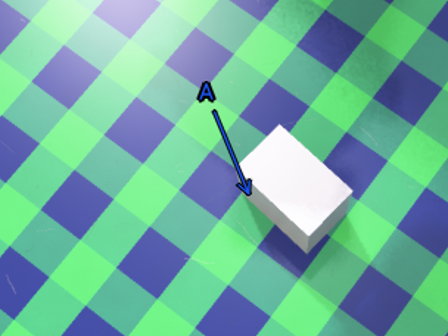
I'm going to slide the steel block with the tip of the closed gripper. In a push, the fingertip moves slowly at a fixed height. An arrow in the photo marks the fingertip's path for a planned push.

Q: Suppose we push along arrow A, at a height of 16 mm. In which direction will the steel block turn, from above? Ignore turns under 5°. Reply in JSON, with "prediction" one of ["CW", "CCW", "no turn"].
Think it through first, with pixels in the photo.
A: The push goes from (214, 111) to (248, 193).
In the photo, it goes mostly down.
The center of mass is at (293, 192).
The push's line passes left of the center of mass.
Pushing down, left of the center of mass, turns it counterclockwise.
Answer: {"prediction": "CCW"}
